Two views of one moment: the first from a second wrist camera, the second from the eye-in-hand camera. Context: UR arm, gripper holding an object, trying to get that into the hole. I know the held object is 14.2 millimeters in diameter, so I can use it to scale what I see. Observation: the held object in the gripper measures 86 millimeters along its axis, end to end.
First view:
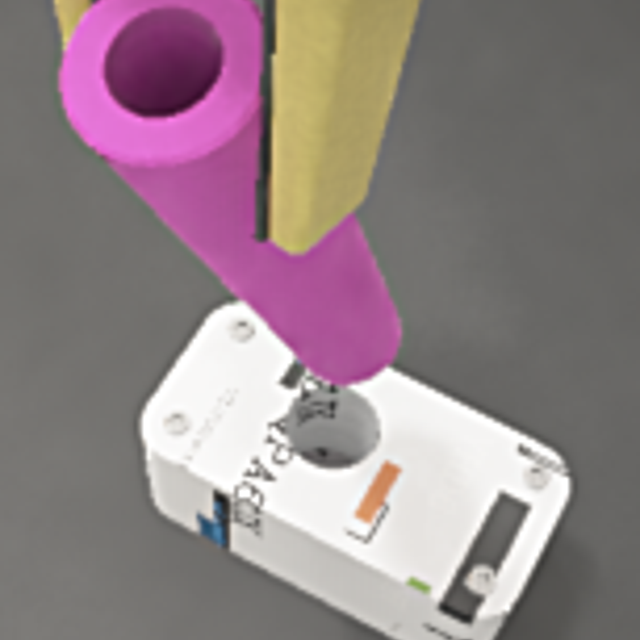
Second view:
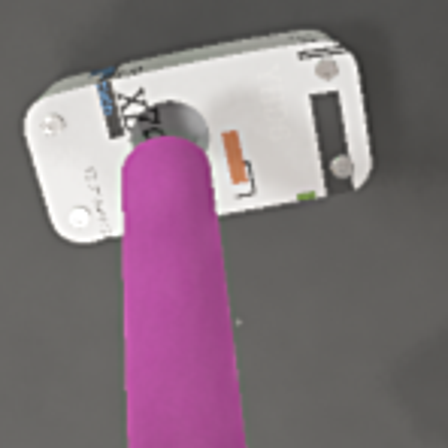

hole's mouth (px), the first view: [332, 426]
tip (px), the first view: [346, 332]
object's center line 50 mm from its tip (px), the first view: [272, 221]
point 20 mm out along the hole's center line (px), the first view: [342, 356]
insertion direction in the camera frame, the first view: [0.02, 0.40, 0.92]
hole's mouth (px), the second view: [170, 138]
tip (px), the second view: [166, 171]
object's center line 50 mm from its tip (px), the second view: [185, 424]
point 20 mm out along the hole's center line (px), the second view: [166, 163]
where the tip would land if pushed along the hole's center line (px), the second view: [171, 138]
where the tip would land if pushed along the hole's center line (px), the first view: [333, 427]
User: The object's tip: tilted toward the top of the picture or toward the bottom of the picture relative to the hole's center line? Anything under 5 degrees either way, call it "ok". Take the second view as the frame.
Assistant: up
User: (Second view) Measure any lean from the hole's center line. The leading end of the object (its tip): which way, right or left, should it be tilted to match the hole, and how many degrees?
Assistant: Right, 4°
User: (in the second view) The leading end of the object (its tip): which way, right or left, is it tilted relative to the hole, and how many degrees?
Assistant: Left, 4°
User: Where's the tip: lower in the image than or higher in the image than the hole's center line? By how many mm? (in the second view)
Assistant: 0.0 mm
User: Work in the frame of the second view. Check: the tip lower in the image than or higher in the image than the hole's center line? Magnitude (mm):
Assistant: 0.0 mm
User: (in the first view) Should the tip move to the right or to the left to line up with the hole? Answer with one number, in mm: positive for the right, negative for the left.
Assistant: -0.2
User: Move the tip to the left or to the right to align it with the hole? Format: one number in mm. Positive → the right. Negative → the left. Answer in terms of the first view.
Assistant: -0.2
